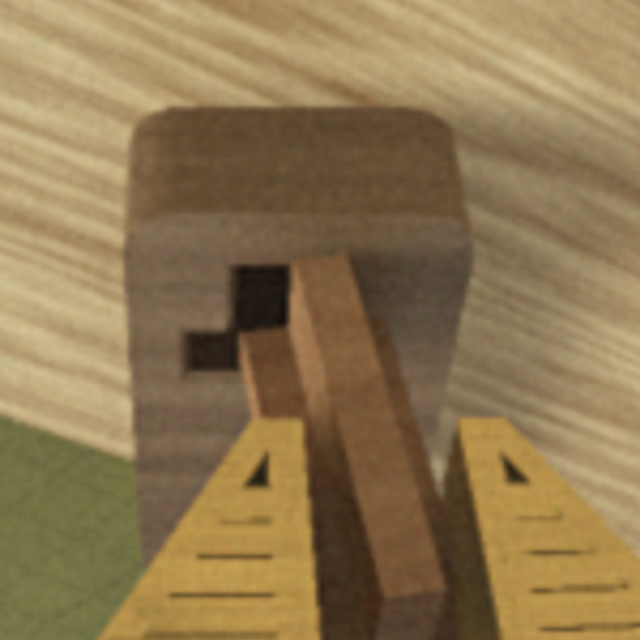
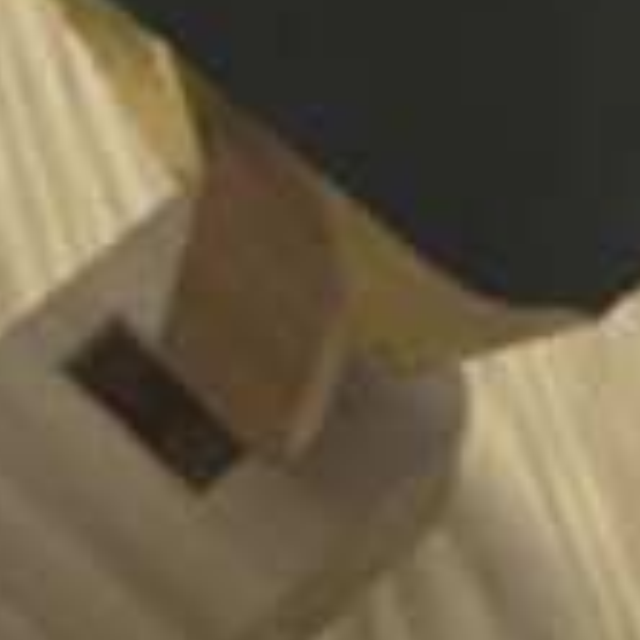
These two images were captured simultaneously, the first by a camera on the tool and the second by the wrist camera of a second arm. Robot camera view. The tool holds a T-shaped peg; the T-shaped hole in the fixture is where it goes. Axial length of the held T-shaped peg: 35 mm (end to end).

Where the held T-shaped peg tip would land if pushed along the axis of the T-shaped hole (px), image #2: (272, 369)
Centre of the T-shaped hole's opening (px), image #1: (270, 326)
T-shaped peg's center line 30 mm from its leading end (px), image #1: (390, 584)
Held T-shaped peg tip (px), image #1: (315, 307)
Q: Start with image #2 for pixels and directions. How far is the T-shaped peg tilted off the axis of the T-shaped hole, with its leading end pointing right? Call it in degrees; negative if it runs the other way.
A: -7
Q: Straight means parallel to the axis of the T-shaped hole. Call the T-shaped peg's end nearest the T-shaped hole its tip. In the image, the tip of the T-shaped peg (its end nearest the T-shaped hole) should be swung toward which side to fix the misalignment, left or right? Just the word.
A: right
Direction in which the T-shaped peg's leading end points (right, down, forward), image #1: [-0.15, -0.74, 0.65]
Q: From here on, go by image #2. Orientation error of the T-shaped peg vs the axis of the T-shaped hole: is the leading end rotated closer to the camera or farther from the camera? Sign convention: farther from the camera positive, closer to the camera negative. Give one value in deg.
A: +5
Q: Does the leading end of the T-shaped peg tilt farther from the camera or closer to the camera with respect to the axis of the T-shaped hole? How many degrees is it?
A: Farther, 5°
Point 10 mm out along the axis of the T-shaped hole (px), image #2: (204, 300)
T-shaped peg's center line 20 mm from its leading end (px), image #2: (315, 244)
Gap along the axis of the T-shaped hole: 1 mm
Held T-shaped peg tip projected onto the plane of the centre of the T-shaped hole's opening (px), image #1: (314, 298)
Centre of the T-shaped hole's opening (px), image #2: (202, 368)
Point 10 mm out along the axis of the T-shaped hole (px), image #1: (273, 410)
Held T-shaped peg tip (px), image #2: (273, 361)
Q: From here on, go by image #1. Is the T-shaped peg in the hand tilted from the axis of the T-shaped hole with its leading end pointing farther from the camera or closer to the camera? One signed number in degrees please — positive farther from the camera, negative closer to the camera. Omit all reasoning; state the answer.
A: 0
